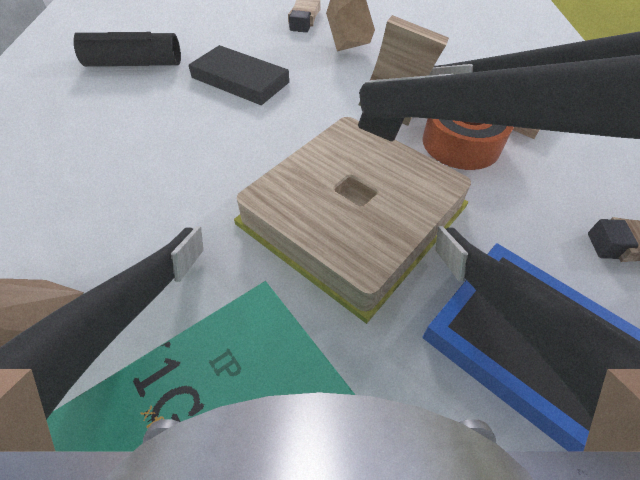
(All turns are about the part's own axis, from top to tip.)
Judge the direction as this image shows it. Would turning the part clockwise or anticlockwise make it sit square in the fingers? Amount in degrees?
clockwise, 20°

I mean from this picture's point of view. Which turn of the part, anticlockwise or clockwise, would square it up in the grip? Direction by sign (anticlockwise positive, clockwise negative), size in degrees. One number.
-20

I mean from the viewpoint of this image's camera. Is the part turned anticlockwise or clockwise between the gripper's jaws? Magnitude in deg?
anticlockwise, 20°

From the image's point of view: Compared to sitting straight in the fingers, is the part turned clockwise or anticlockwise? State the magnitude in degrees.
anticlockwise, 20°
